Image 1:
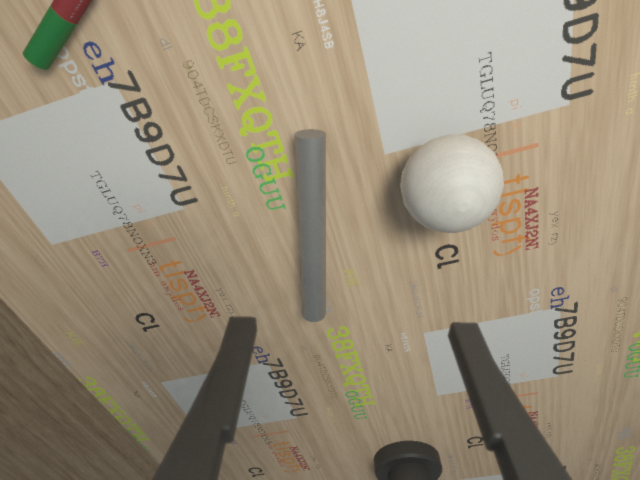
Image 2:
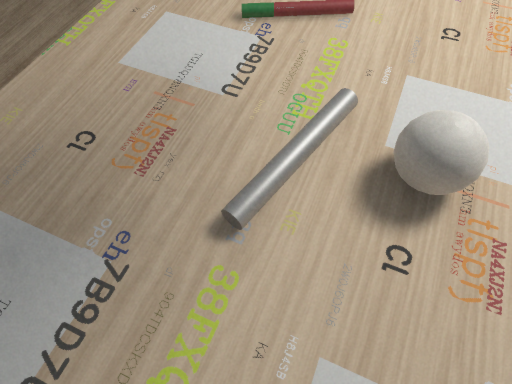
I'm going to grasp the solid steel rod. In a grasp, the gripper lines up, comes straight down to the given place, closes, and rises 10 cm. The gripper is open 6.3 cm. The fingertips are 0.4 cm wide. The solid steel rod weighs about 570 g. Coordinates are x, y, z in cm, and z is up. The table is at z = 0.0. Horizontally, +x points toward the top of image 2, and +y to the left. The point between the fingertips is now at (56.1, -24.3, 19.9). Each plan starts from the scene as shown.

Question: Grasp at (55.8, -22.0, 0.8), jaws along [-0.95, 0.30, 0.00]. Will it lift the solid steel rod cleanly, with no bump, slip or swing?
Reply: No.

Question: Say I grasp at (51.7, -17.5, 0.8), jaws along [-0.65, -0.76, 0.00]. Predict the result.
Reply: It's held firmly, and lifts cleanly.
